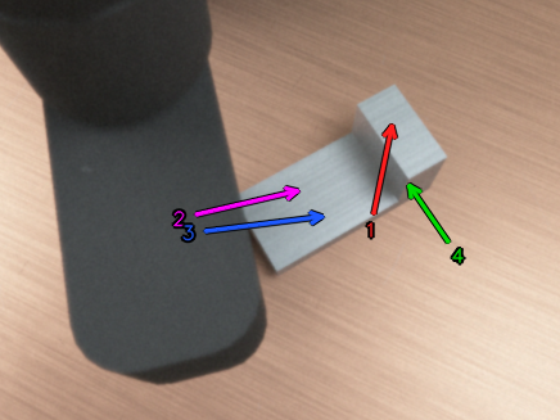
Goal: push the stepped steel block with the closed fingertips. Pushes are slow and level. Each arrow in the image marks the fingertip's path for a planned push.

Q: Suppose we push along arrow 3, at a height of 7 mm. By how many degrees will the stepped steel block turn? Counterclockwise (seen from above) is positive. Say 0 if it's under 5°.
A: 7
